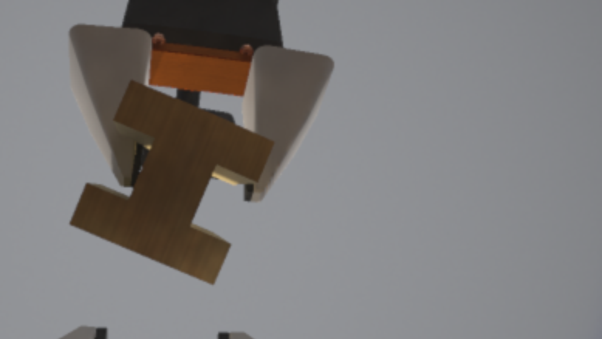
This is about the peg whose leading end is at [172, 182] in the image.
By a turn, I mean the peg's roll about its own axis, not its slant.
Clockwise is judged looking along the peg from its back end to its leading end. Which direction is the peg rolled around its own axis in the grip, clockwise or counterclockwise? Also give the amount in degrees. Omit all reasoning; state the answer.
17 degrees counterclockwise

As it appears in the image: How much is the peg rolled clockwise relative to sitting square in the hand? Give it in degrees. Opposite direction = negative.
+17

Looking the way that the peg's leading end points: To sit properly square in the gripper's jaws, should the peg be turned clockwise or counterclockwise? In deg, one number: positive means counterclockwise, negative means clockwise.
-17
